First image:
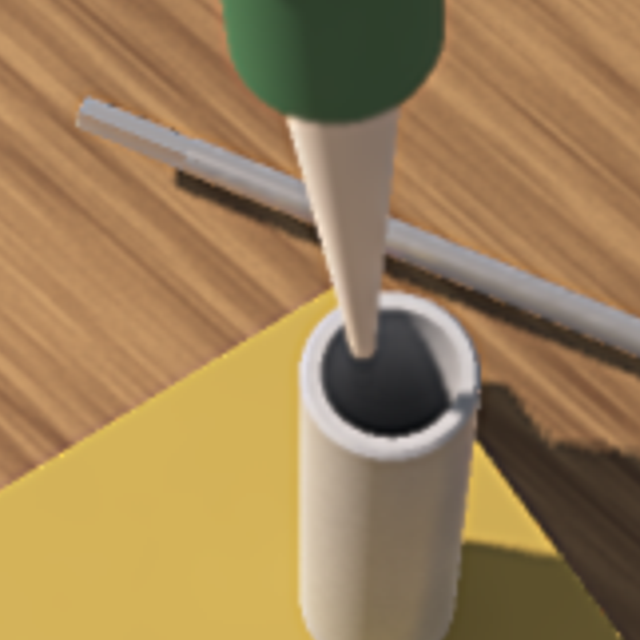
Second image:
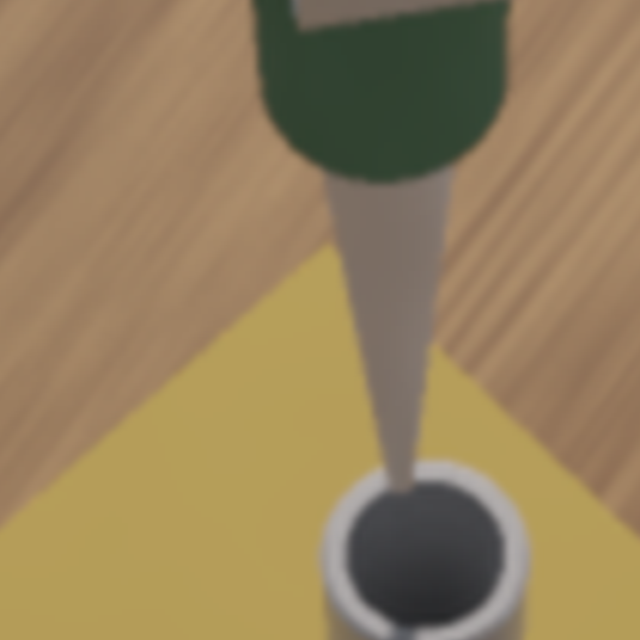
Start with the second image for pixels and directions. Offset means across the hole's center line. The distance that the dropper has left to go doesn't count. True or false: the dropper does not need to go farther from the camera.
True

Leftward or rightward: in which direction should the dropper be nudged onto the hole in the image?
Rightward

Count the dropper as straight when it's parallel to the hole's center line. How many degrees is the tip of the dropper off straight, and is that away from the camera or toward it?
2.8°, toward the camera

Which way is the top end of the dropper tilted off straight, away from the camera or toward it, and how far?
Away from the camera, 2.8 degrees
